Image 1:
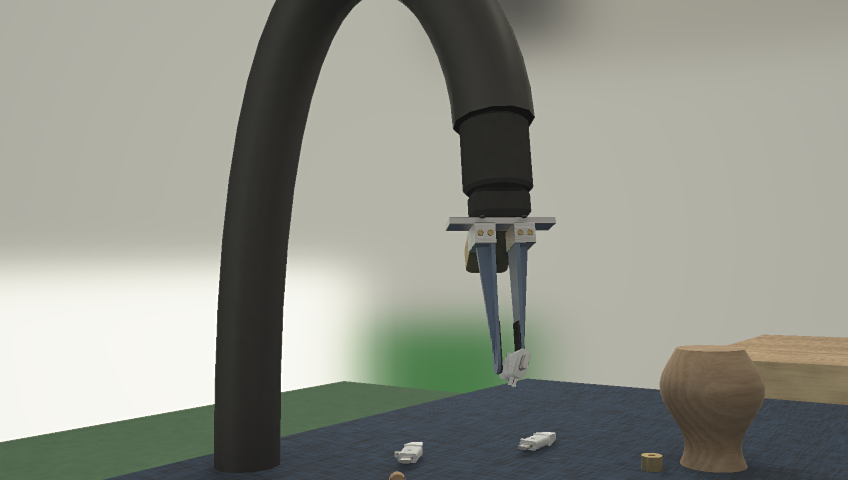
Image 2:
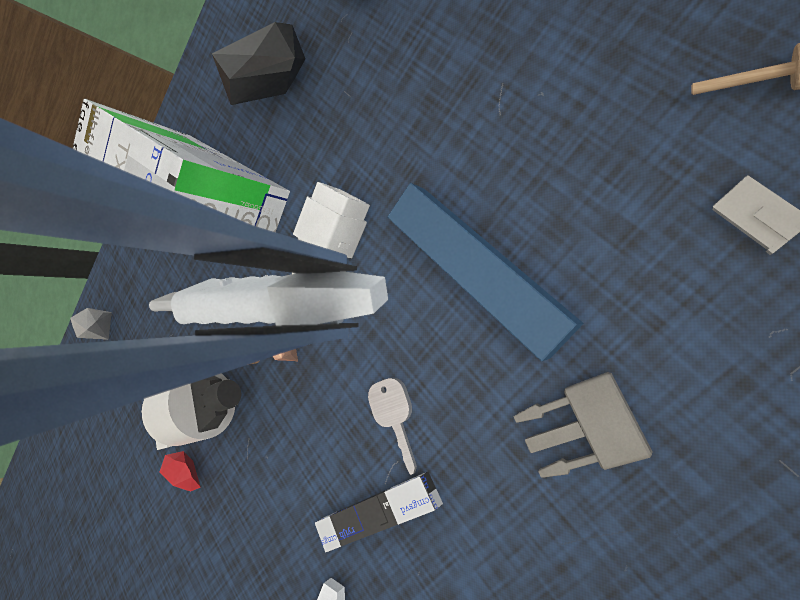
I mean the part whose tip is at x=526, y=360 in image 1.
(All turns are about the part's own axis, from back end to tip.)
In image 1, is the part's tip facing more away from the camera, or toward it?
toward
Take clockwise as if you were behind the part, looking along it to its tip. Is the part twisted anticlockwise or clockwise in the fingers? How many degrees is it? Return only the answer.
anticlockwise, 19.9 degrees
